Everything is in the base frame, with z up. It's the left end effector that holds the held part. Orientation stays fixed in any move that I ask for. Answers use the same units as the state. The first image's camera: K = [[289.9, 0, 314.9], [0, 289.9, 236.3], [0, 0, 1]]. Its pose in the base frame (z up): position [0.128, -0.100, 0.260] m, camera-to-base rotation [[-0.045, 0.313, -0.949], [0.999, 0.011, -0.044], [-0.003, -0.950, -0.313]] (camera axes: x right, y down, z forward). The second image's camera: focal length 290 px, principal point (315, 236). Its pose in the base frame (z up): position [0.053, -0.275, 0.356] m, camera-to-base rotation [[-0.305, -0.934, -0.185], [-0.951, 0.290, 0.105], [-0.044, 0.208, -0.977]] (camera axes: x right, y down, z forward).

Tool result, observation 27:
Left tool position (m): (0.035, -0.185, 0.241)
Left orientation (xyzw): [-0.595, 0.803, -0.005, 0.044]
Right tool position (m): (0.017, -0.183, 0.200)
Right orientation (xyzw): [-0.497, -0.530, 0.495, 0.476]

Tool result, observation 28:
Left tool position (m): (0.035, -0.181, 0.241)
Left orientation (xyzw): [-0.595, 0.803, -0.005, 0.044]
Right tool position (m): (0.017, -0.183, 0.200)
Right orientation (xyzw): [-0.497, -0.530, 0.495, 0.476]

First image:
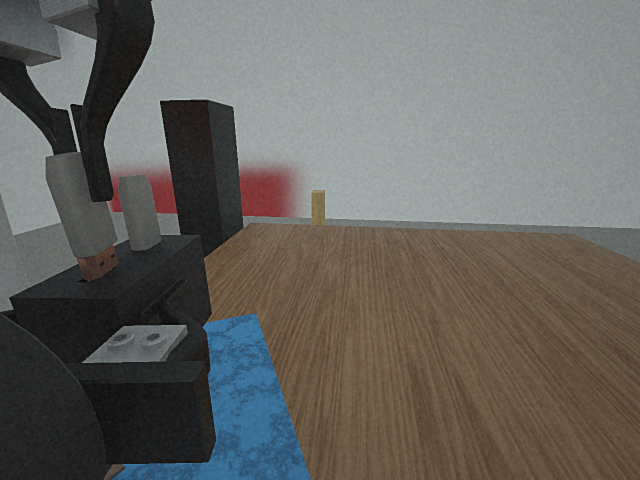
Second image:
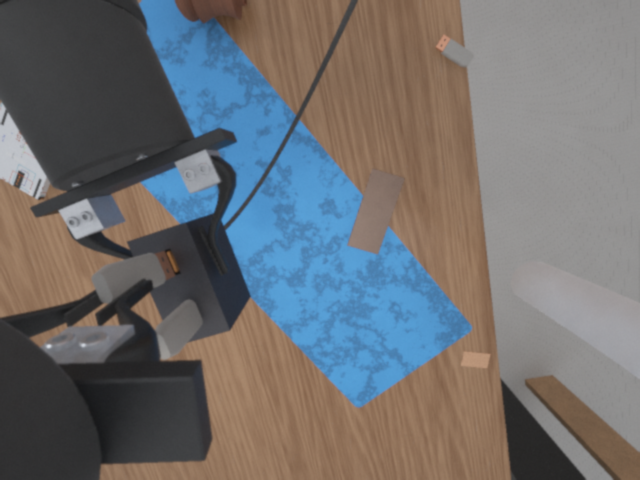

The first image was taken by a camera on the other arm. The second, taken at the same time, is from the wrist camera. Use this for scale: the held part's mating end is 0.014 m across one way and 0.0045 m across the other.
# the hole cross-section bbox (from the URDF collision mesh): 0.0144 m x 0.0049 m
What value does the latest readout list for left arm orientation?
[-0.595, 0.803, -0.005, 0.044]
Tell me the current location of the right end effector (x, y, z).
(0.017, -0.183, 0.200)
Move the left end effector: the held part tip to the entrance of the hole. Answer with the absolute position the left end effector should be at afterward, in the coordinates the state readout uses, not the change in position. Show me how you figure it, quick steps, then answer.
Now at (0.035, -0.181, 0.241)
Move by (0.000, -0.002, -0.001)
x: 0.035 + 0.000 = 0.035
y: -0.181 - 0.002 = -0.183
z: 0.241 - 0.001 = 0.240
So: (0.035, -0.183, 0.240)
